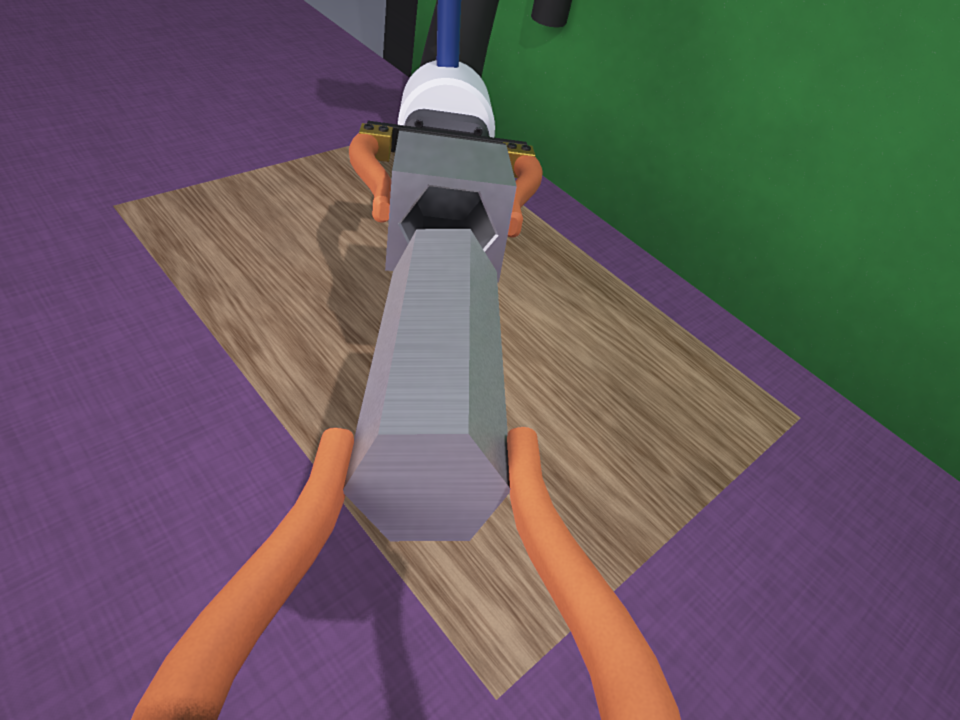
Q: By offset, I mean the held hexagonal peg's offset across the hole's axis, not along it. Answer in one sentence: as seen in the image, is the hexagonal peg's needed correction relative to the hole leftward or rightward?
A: Its needed correction is rightward.
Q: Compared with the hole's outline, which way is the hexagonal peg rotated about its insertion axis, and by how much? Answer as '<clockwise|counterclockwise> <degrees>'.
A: counterclockwise 8
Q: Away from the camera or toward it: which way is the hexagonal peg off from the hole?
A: away
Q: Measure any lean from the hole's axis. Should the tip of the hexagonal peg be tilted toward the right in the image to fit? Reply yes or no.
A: no
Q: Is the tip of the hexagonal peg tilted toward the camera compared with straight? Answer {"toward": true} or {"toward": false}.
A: {"toward": false}
